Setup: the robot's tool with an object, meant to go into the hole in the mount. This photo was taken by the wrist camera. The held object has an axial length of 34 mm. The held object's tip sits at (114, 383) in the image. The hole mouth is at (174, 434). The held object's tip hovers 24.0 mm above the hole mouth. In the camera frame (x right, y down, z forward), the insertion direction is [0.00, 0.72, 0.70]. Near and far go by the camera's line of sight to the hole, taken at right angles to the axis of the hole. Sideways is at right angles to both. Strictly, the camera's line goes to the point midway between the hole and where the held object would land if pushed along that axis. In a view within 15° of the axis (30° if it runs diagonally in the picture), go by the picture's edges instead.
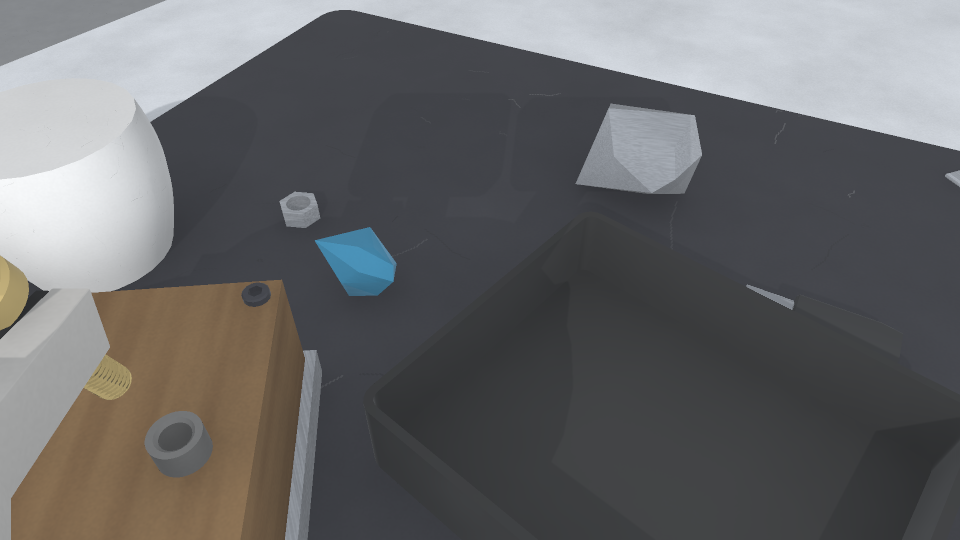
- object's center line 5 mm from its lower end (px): (97, 372)
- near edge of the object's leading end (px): (123, 395)
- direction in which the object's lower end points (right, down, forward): [0.06, 0.48, 0.88]
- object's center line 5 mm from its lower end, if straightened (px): (102, 364)
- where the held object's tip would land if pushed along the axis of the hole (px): (163, 459)
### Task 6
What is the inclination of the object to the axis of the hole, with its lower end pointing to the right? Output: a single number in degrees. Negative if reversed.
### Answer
14
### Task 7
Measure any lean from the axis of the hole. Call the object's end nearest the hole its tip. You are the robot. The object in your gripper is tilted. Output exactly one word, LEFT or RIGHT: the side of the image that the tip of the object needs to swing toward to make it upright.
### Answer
LEFT
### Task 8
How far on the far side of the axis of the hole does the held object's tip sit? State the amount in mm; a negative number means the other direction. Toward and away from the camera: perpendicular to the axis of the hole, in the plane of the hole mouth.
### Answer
-4
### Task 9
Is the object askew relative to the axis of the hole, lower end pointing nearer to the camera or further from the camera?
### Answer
further
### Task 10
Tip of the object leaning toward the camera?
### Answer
No
